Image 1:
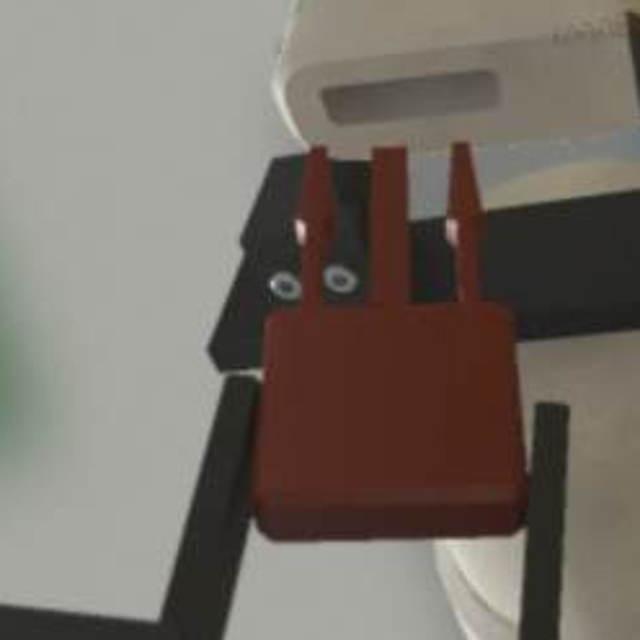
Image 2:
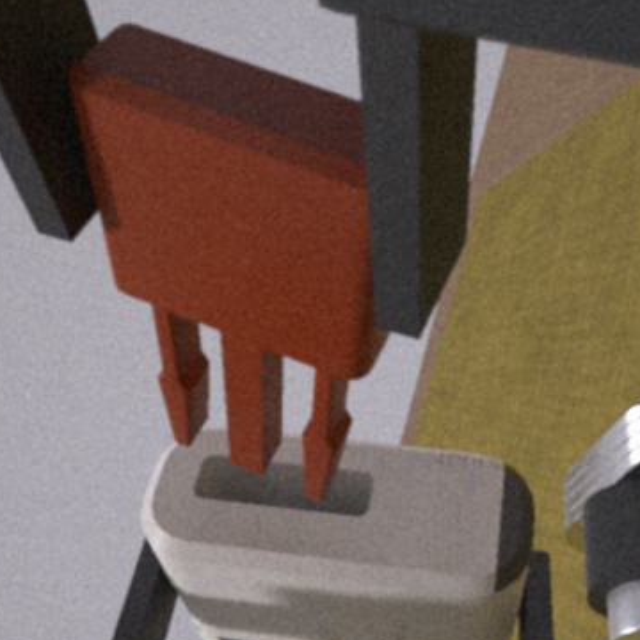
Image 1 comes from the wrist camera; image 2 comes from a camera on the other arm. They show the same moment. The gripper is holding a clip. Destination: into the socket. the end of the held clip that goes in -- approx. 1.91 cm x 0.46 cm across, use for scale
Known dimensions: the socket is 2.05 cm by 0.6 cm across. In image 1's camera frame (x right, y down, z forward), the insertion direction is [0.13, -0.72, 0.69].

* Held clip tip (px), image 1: (390, 159)
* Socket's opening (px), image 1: (410, 98)
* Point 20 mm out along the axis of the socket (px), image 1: (385, 229)
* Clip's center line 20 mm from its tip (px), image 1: (390, 299)
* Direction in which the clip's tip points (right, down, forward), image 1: [-0.01, -0.70, 0.71]
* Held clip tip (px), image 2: (256, 454)
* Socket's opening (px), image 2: (283, 484)
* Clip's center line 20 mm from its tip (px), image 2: (253, 335)
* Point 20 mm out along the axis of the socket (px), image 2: (256, 377)
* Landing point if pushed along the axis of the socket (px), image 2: (267, 493)
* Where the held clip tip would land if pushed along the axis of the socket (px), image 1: (400, 109)

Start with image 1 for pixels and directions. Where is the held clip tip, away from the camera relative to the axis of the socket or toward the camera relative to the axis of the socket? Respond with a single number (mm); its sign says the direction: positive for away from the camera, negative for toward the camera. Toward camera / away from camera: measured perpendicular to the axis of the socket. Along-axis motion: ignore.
2

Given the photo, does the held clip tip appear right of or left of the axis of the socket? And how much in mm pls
1 mm left

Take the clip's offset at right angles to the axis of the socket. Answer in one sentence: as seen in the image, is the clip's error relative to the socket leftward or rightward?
Its error is leftward.

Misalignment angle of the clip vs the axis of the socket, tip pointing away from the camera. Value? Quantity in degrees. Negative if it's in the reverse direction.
3

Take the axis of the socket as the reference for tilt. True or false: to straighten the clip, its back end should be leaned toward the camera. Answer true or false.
false

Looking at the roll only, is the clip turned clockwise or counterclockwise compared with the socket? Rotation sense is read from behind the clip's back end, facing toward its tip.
Clockwise

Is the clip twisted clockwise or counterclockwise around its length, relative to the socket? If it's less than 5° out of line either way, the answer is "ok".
Clockwise

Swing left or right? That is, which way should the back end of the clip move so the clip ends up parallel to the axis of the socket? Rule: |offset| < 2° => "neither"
Left

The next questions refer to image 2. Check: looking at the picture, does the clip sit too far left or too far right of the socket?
Too far left

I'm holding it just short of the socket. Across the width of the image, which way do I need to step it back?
To the right.
